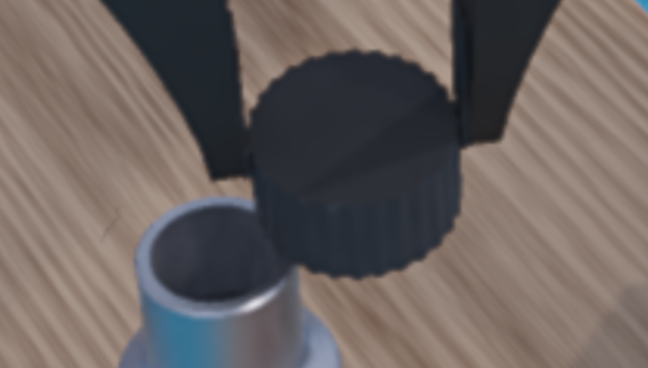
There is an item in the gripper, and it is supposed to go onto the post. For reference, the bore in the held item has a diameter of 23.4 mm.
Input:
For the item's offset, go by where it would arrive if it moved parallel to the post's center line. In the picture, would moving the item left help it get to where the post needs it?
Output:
Yes
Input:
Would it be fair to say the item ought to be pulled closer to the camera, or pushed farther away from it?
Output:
pulled
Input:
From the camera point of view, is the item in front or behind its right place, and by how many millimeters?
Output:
Behind, 6.7 mm
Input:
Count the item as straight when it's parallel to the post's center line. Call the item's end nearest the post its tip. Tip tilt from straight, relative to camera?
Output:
3° away from the camera.
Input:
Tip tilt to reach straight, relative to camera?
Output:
3° toward the camera.
